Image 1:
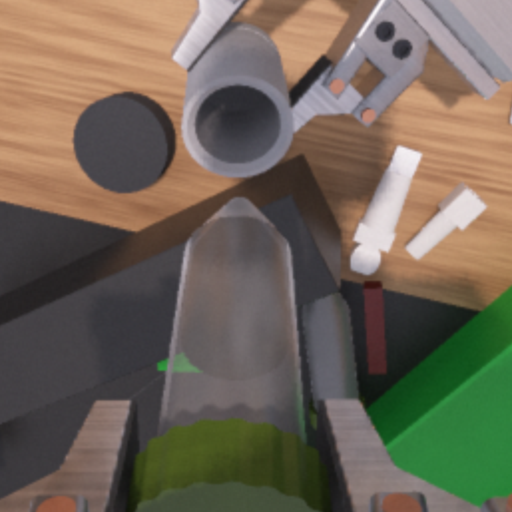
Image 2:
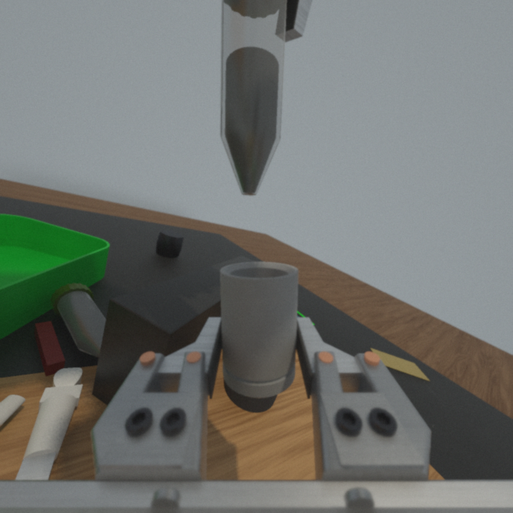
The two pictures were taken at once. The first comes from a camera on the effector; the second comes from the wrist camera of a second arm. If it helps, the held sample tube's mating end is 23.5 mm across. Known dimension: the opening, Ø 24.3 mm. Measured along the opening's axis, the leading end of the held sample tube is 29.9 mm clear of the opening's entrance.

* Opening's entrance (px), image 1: (237, 129)
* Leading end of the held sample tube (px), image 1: (239, 207)
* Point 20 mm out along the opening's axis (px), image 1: (239, 164)
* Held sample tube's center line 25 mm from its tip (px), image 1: (237, 271)
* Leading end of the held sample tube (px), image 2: (249, 194)
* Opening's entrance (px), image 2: (259, 269)
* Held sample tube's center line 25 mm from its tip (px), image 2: (250, 128)
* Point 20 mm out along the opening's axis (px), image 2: (259, 219)
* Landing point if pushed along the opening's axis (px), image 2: (249, 266)
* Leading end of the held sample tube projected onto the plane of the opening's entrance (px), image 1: (237, 149)
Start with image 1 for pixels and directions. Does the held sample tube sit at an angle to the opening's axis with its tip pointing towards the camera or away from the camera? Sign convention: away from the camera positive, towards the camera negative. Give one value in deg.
0
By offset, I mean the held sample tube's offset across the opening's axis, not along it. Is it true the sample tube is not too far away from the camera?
No
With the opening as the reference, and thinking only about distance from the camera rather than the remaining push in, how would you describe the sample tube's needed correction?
Closer to the camera
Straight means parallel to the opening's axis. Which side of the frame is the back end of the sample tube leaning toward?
Left
